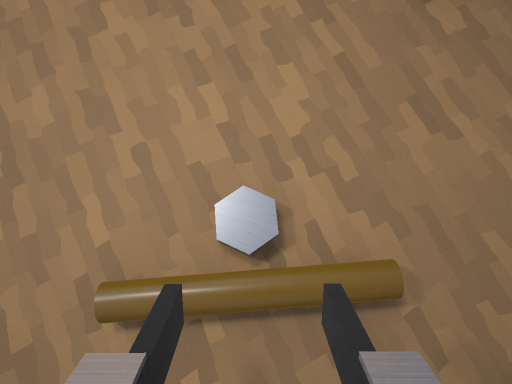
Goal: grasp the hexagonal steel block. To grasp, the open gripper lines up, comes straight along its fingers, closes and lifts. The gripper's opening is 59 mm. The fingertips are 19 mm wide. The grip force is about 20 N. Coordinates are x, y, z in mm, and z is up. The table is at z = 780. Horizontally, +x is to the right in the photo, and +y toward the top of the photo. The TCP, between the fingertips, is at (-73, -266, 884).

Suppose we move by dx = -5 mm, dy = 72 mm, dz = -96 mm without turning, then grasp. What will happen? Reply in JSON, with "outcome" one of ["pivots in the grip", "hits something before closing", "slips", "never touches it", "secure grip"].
{"outcome": "secure grip"}
